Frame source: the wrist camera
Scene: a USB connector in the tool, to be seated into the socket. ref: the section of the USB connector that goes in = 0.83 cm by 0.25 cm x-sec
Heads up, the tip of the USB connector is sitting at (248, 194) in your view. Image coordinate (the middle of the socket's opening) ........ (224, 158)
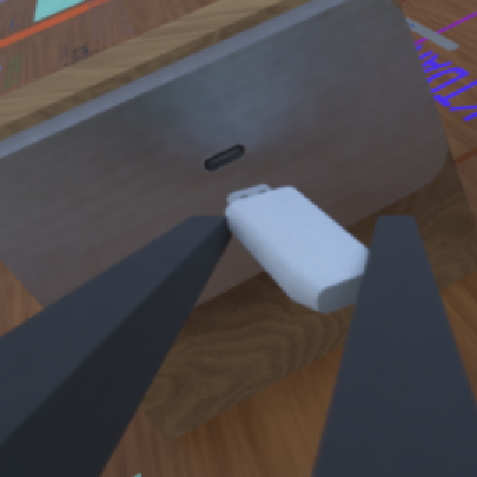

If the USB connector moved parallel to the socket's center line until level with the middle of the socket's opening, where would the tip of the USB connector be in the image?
(239, 172)
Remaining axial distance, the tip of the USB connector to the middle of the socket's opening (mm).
10.3 mm
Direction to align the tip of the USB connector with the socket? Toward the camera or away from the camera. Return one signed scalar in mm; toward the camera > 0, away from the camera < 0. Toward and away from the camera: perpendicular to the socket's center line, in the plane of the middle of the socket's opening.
4.0
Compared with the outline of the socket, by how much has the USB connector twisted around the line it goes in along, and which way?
Clockwise, 19°.
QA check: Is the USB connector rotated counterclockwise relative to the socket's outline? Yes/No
No
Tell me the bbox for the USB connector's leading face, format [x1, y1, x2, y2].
[226, 184, 268, 204]
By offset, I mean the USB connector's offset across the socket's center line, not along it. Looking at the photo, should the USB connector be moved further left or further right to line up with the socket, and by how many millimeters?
Further left, 1.6 mm
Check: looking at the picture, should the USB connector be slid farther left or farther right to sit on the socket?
Farther left
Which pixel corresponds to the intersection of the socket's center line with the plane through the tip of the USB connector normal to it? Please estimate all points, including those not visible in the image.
(233, 179)
